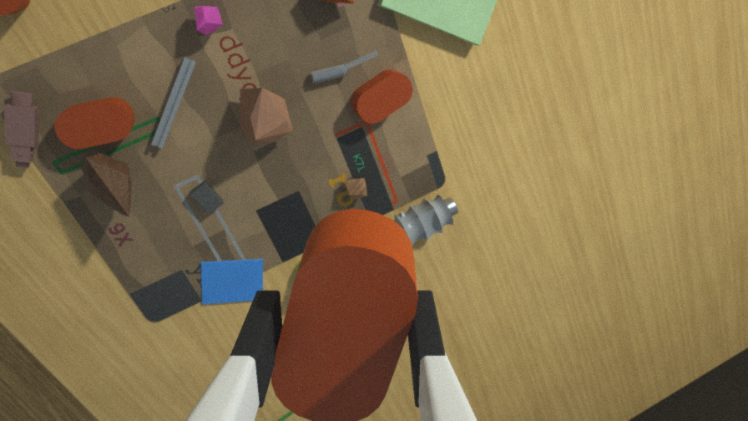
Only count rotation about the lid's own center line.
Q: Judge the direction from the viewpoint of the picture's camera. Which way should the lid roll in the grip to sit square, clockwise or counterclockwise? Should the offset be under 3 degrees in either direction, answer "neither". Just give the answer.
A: counterclockwise
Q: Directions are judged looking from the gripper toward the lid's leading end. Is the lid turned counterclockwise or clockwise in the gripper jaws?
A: clockwise
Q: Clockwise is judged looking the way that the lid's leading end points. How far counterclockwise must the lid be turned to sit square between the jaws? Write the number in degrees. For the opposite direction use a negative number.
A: 15
